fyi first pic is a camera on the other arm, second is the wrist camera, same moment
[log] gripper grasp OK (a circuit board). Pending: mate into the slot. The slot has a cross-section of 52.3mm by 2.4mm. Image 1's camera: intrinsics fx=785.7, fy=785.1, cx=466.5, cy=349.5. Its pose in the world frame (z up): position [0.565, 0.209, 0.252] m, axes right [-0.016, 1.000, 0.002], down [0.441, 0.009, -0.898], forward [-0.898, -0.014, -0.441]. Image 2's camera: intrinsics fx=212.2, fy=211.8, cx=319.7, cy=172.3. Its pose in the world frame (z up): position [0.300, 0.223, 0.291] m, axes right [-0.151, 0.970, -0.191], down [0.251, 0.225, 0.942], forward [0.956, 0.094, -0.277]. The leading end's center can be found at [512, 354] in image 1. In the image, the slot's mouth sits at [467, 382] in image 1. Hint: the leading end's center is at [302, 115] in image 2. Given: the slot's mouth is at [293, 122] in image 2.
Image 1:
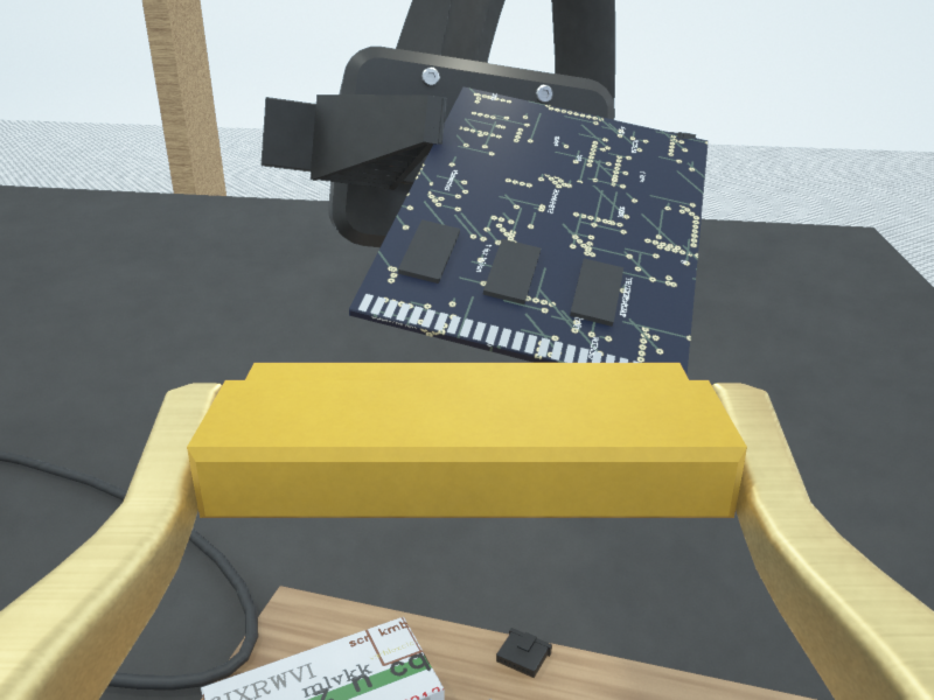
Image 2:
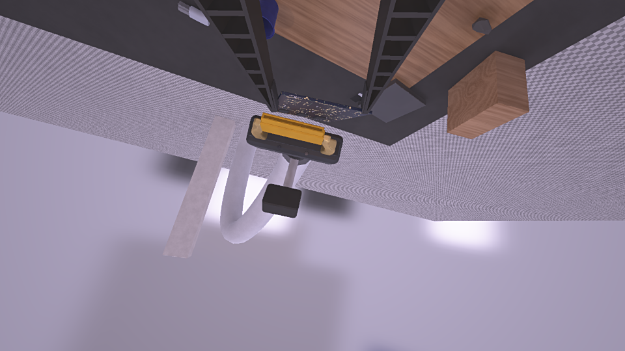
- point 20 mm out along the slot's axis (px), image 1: [467, 321]
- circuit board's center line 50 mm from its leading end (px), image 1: [568, 167]
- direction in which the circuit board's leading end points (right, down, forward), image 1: [-0.25, 0.71, -0.66]
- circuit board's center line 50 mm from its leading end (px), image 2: [319, 108]
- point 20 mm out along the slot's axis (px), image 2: [293, 110]
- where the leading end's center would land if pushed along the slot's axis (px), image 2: [301, 122]
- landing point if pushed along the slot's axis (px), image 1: [517, 394]
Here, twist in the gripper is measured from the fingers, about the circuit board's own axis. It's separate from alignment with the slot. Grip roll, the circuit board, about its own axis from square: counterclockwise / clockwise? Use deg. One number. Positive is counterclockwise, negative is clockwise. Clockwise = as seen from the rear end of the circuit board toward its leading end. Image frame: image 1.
-7.2
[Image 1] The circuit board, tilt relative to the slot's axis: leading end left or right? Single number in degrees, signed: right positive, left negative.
-15.8
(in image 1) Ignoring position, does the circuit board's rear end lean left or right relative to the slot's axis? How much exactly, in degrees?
right, 15.8°
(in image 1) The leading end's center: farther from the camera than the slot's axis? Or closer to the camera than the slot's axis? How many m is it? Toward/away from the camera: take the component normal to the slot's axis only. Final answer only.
farther, 0.002 m
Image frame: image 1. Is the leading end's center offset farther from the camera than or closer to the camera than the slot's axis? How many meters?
farther, 0.002 m
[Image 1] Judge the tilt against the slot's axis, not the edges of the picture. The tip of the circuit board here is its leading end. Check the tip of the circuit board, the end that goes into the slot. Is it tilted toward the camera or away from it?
Away from it
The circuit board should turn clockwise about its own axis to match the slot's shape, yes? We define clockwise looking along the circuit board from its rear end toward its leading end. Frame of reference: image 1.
yes
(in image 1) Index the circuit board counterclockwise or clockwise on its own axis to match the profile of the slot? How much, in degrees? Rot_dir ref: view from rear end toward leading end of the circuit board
clockwise, 8.0°
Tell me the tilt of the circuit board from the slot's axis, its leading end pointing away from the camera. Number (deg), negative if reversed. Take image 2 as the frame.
+23.2
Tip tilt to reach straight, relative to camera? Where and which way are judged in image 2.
23.2° toward the camera.
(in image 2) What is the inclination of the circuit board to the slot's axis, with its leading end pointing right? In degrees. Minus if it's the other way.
-11.0
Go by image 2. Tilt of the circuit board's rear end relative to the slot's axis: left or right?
right
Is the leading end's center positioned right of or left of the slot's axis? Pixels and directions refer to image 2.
right
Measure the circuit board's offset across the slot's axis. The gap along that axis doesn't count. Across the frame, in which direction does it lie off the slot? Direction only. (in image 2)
right
